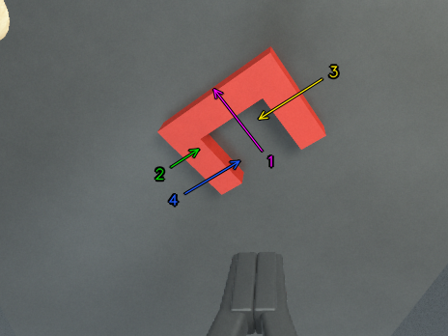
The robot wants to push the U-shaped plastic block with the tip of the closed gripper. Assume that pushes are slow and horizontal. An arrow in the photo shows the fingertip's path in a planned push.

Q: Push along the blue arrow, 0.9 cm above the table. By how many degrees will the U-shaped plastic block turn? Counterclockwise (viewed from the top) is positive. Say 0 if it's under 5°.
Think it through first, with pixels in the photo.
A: The push goes from (185, 193) to (239, 161).
In the photo, it goes mostly right.
The center of mass is at (237, 121).
The push's line passes below the center of mass.
Pushing right, below the center of mass, turns it counterclockwise.
Answer: 20
